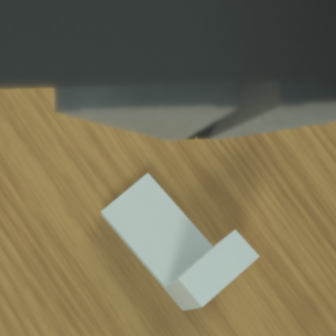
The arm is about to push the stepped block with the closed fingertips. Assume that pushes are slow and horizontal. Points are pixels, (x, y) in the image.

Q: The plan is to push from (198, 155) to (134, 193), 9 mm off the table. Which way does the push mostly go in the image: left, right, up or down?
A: left

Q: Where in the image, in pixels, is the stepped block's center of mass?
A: (187, 257)

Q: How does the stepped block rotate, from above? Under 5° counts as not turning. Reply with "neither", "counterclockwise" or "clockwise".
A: counterclockwise
